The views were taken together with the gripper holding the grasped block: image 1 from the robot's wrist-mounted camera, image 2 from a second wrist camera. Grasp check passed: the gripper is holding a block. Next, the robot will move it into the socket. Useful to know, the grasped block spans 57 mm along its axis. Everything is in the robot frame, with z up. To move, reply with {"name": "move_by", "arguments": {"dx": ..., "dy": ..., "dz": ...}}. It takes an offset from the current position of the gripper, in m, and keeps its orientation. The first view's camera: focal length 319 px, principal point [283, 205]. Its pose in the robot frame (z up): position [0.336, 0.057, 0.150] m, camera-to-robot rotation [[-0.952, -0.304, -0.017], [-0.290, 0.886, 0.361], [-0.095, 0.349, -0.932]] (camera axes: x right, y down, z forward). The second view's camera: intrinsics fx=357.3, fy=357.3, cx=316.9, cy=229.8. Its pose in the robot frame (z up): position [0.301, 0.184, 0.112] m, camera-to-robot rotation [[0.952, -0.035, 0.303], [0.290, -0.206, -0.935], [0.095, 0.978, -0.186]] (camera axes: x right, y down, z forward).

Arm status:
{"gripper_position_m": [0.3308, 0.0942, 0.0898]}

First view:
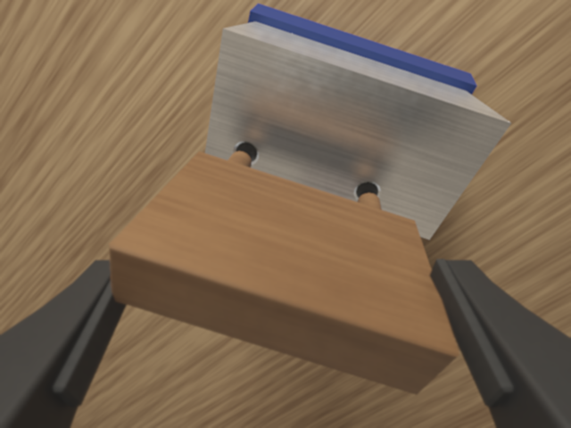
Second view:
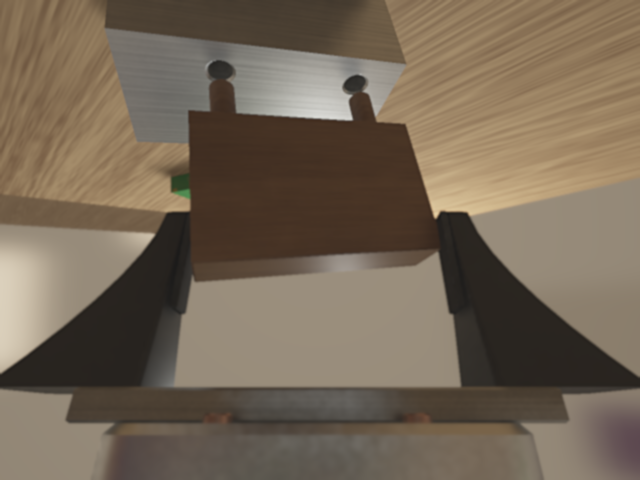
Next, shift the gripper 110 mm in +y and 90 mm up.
{"name": "move_by", "arguments": {"dx": 0.0000, "dy": 0.1100, "dz": 0.0900}}
